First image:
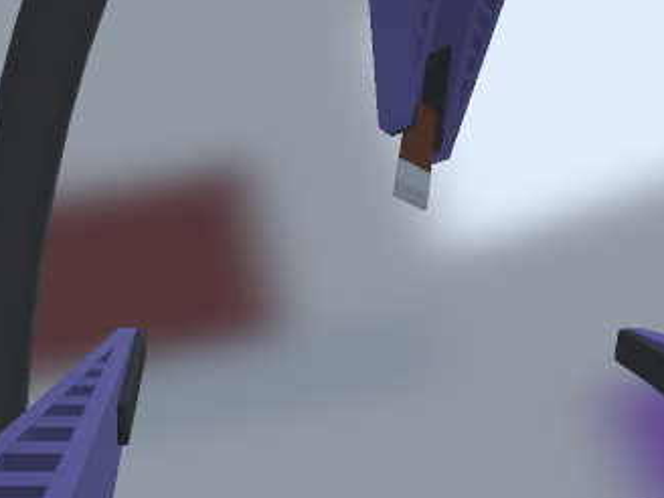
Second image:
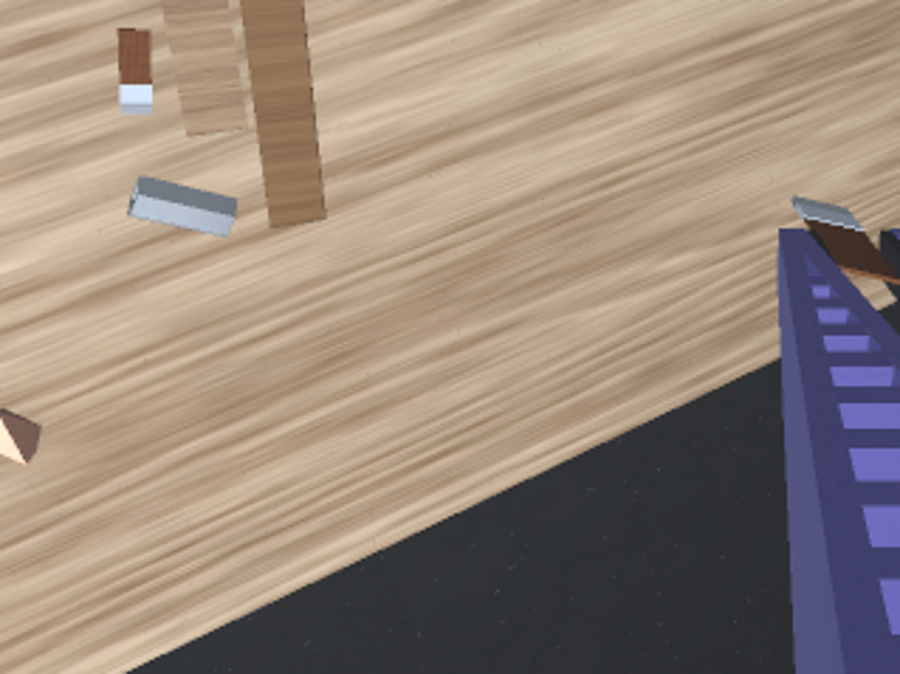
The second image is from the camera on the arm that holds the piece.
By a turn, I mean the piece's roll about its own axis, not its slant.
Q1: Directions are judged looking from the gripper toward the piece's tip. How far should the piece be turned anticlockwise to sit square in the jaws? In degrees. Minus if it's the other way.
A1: 14
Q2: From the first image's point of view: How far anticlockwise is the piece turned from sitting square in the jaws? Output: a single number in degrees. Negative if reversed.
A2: 14
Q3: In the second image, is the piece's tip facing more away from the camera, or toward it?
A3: away
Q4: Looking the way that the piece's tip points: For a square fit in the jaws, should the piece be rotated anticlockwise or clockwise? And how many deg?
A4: anticlockwise, 14°
